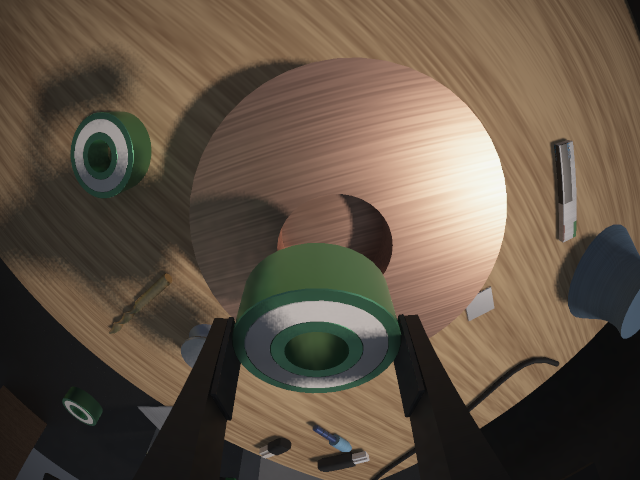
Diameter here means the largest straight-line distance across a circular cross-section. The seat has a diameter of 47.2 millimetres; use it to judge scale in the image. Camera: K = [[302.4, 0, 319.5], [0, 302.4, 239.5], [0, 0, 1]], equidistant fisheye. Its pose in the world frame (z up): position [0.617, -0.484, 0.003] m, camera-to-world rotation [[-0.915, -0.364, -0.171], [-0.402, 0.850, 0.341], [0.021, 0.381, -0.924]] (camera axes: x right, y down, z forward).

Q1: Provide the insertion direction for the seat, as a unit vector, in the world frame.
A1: [0.00, 0.00, -1.00]
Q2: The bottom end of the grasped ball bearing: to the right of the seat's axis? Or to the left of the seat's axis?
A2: left
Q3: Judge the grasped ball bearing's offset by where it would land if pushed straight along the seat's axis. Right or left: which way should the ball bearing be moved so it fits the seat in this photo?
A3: right
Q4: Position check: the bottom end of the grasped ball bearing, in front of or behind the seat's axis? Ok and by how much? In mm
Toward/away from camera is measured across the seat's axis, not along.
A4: 4 mm behind
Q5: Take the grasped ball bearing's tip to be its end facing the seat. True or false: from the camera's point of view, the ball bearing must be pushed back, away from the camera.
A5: False
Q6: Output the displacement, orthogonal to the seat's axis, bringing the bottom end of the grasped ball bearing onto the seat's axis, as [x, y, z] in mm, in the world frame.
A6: [-5.7, -7.4, 0.0]
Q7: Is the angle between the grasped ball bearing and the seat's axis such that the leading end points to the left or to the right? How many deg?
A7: 1.1° right
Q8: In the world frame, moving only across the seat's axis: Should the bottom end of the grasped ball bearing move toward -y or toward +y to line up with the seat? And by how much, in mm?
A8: 7 mm -y
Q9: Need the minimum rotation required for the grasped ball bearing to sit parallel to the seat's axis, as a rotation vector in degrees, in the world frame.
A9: [9, 3, 0]
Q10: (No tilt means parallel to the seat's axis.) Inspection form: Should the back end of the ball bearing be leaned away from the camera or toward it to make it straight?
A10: The back end should be leaned 9.2° toward the camera.
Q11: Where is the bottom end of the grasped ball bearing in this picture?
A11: (316, 304)
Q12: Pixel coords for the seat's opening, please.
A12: (335, 251)
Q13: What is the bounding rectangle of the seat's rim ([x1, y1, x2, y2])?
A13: [277, 194, 392, 299]
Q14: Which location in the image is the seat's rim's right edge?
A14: (392, 245)
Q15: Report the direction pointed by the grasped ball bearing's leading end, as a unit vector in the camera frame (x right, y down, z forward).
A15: [-0.02, -0.52, 0.85]
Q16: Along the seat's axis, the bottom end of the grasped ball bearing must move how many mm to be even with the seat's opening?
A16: 31 mm
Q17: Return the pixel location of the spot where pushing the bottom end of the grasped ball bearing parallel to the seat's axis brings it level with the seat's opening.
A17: (315, 261)
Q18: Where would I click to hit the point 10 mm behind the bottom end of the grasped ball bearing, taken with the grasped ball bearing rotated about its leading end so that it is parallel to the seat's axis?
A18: (316, 324)
